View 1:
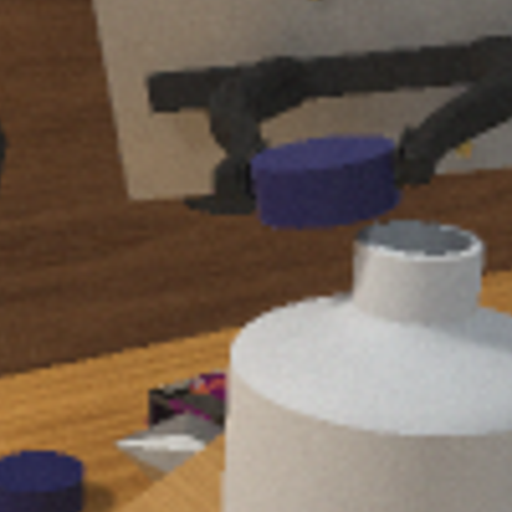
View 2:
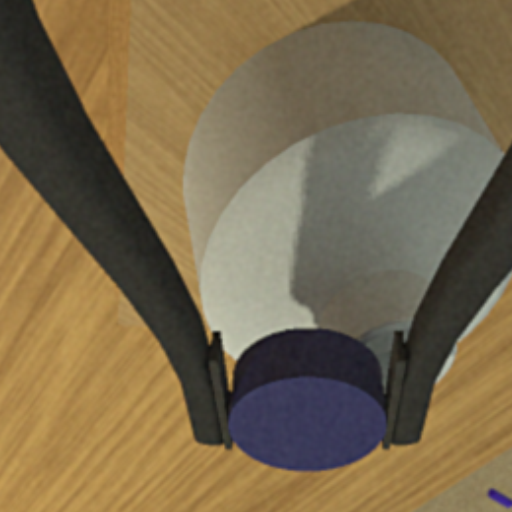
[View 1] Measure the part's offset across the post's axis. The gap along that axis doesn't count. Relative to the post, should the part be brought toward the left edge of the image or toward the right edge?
It should be brought toward the right edge.
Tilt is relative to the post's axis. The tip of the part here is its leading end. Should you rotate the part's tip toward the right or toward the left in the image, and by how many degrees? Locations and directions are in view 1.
Toward the left, 11.6°
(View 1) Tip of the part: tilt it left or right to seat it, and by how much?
Left by 11.6°
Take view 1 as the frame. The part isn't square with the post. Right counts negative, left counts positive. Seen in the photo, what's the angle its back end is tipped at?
11.6°
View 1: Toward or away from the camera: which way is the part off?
Away from the camera
